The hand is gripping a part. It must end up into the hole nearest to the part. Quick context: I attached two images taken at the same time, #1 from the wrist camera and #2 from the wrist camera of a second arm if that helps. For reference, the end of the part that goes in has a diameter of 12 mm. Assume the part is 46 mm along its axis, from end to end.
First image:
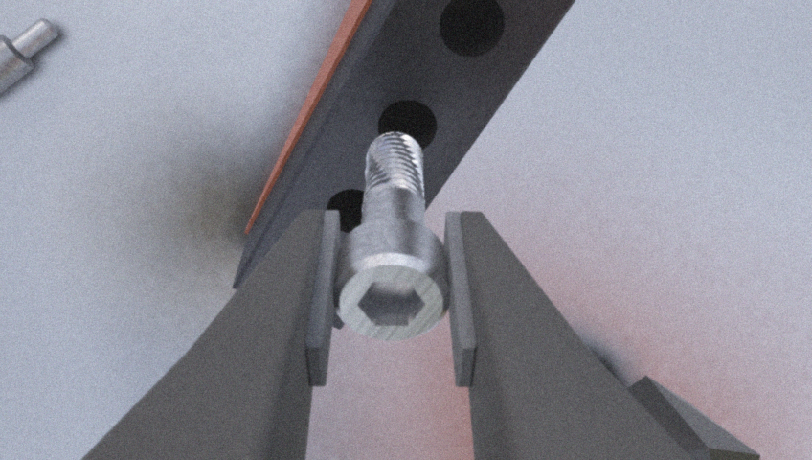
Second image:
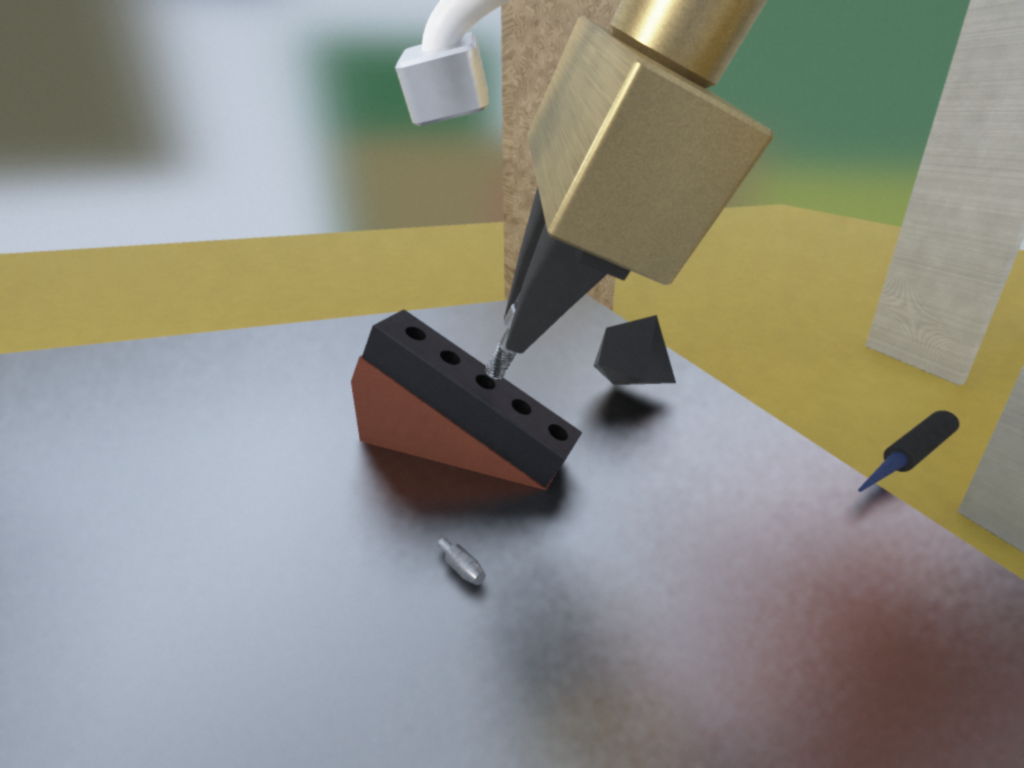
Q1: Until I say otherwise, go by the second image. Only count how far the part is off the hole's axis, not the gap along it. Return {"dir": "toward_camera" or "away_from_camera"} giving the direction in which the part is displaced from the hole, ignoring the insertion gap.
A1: {"dir": "toward_camera"}

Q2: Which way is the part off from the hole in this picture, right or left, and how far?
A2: Right, 2.1 mm
